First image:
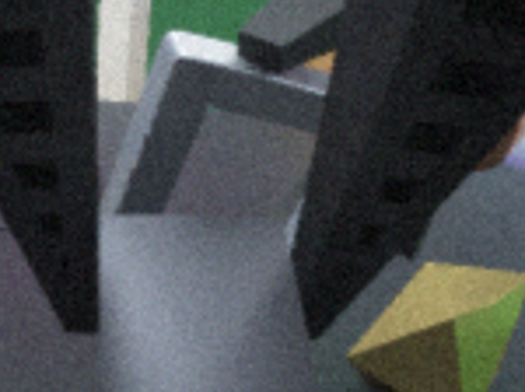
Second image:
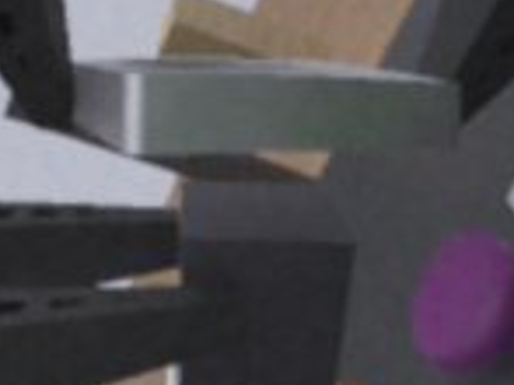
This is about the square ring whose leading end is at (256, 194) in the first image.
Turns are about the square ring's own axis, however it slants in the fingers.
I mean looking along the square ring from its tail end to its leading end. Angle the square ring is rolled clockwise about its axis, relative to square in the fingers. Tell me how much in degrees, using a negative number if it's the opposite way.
-17
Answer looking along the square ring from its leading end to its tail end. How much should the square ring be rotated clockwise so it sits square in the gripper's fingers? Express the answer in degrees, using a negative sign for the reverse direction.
-17
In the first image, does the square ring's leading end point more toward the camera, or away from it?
toward
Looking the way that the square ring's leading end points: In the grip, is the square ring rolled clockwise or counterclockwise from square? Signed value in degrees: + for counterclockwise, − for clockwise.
17
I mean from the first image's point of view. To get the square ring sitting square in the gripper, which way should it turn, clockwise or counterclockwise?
counterclockwise
